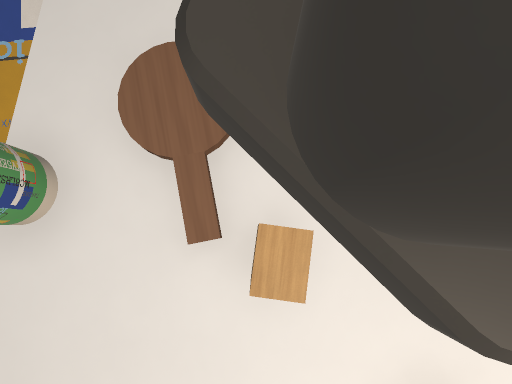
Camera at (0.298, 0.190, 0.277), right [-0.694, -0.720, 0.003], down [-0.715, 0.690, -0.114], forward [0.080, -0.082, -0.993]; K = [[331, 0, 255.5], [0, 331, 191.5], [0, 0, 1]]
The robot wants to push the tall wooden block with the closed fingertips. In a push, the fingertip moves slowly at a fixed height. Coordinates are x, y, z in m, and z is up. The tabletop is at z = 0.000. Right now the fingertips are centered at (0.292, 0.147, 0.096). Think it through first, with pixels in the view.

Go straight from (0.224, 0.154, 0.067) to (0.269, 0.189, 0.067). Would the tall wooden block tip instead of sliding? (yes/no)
Center of mass: (277, 257)
Path: (380, 274) to (289, 262)
The push is 0.067 m up, and the edge of the base is 0.016 m past the center of mass.
Tipping takes table friction over about 0.2, and most tables have more.
Answer: yes
